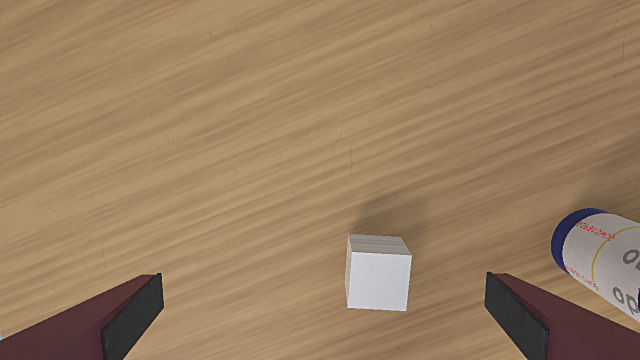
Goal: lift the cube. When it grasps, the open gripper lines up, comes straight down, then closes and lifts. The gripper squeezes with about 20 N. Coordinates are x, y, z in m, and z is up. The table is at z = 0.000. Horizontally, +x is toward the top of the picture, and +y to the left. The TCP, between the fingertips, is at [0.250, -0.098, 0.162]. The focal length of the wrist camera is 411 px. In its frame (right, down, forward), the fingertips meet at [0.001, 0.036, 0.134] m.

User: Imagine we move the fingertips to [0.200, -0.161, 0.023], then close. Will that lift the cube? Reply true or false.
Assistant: true

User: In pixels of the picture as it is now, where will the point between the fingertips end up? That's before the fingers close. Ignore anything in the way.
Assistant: [415, 269]
